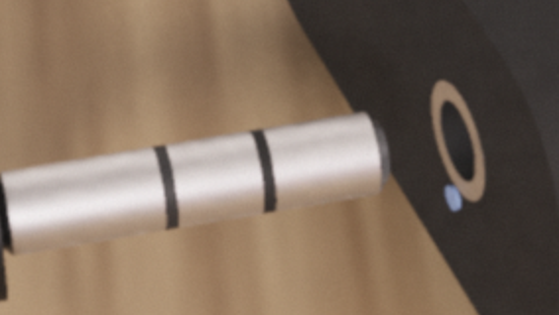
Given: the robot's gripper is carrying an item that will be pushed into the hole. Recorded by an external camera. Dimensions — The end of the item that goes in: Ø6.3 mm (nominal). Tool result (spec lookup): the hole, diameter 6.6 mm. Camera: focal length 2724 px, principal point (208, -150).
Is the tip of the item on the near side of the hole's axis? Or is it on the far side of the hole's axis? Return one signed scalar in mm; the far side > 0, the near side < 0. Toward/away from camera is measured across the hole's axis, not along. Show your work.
Leading end at (382, 151), hole at (458, 140)
Gap along the axis ≈ 6.7 mm
Pushed straight in, it lands at (462, 128)
Its miss has a component of 7.3 px to the near side
Scale that way ≈ 4.23 px/mm
Offset = 7.3 / 4.23 = 1.7 mm
Answer: -1.7
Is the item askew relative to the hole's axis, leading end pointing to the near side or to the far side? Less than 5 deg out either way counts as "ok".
Near side
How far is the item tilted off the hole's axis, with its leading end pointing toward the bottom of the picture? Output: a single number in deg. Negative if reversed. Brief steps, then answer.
Leading end at (382, 151)
20 mm back along its center line: (125, 193)
If it were straight, that would be at (135, 221)
The difference has a component of 29.4 px toward the top of the picture
At about 13.44 px/mm, that's 29.4 / 13.44 = 2.2 mm
Its rear end leans asin(2.2 / 20) = 6° that way, so its leading end points toward the bottom of the picture
Answer: 6
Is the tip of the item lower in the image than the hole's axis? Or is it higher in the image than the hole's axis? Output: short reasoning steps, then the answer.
Leading end at (382, 151), hole at (458, 140)
Gap along the axis ≈ 6.7 mm
Pushed straight in, it lands at (462, 128)
Its miss has a component of 11.0 px toward the top of the picture
Scale that way ≈ 13.02 px/mm
Offset = 11.0 / 13.02 = 0.8 mm
Answer: Higher
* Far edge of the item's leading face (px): (377, 152)
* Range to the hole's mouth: 21.4 cm
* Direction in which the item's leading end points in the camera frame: [0.98, -0.15, 0.15]
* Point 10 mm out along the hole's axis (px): (339, 174)
